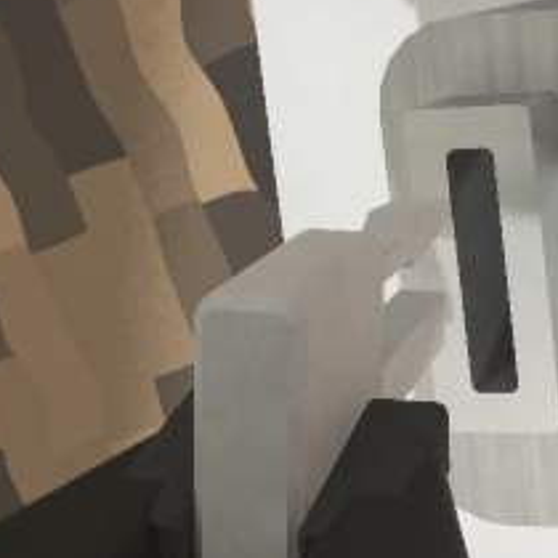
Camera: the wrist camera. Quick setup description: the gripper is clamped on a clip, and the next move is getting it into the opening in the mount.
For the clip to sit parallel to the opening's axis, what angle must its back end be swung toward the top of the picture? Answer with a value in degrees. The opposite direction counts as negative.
-1
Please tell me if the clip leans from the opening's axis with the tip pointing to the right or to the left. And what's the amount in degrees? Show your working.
Tip at (423, 315)
30 mm back along its center line: (332, 422)
If it were straight, that would be at (273, 423)
The difference has a component of 56.5 px to the right
At about 10.36 px/mm, that's 56.5 / 10.36 = 5.5 mm
Its back end leans asin(5.5 / 30) = 11° that way, so its tip points to the left
Answer: 11° left
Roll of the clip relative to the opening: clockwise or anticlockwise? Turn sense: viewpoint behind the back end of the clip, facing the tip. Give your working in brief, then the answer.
Across its tip, its midline runs from (399, 314) to (446, 316)
Matched to the opening, that would run from (400, 317) to (446, 313)
So it's rolled about 8° clockwise
Answer: Clockwise
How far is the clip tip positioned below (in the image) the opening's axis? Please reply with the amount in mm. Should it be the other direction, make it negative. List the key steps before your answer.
Tip at (423, 315), opening at (482, 272)
Gap along the axis ≈ 16.3 mm
Pushed straight in, it lands at (480, 273)
Its miss has a component of 1.1 px toward the bottom of the picture
Scale that way ≈ 7.76 px/mm
Offset = 1.1 / 7.76 = 0.1 mm
Answer: 0.1
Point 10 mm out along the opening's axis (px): (448, 297)
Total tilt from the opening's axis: 11°
